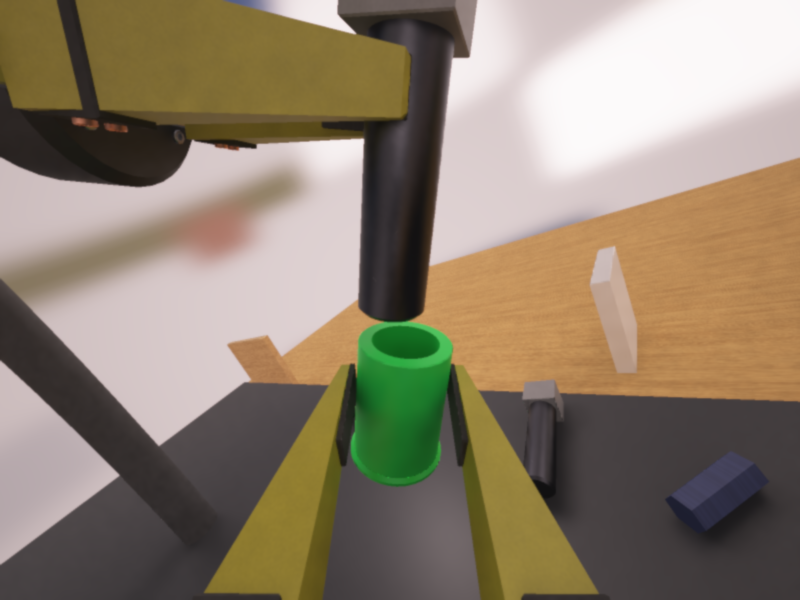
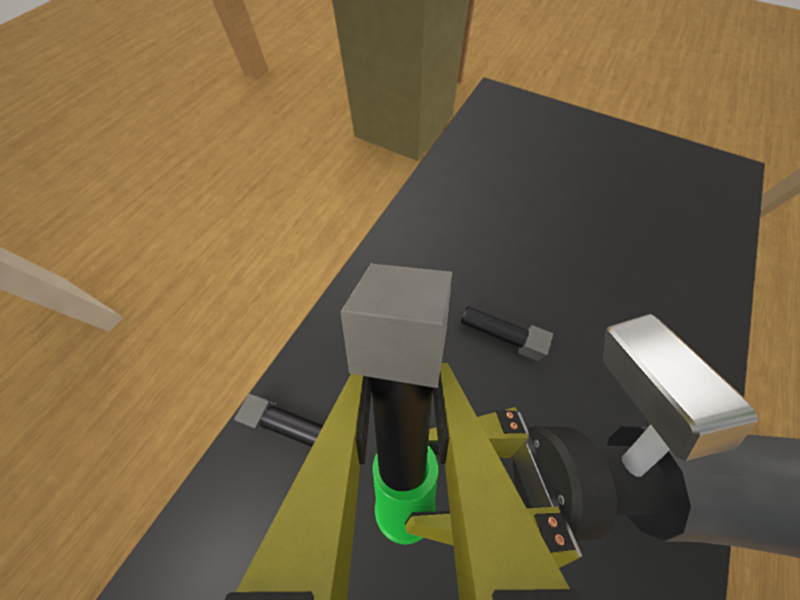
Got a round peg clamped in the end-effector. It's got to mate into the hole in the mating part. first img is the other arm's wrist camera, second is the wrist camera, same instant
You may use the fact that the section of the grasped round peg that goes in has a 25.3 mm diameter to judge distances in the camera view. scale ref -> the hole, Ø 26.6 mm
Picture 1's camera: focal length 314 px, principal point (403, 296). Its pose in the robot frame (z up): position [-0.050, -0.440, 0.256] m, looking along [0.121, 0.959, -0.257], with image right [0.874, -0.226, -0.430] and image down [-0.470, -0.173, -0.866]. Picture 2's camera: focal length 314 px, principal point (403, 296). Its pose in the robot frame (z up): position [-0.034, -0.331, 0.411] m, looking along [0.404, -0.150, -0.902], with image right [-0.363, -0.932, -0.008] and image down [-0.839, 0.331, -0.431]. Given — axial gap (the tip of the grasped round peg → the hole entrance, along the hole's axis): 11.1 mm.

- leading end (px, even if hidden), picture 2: (402, 467)
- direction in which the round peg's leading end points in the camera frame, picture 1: [-0.08, 0.93, 0.35]
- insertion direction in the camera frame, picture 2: [0.00, 0.83, 0.56]
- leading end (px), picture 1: (390, 310)

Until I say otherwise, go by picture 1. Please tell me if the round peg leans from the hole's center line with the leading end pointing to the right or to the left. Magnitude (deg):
0°

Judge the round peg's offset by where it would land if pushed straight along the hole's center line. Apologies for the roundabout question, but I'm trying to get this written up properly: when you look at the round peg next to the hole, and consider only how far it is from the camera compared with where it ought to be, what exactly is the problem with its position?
It's too far from the camera

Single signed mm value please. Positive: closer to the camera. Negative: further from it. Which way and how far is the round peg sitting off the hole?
-2.2

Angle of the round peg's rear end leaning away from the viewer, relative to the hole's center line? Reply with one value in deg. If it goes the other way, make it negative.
0
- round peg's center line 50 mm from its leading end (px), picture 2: (402, 408)
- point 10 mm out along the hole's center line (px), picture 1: (408, 317)
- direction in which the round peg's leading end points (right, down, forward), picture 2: [0.00, 0.83, 0.56]
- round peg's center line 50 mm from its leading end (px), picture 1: (401, 170)
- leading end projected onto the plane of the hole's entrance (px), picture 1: (389, 336)
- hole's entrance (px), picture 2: (405, 465)
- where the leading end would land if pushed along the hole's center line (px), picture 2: (402, 478)
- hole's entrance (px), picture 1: (405, 340)
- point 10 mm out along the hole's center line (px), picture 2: (405, 456)

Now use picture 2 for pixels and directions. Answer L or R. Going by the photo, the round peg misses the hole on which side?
L

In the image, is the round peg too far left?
Yes
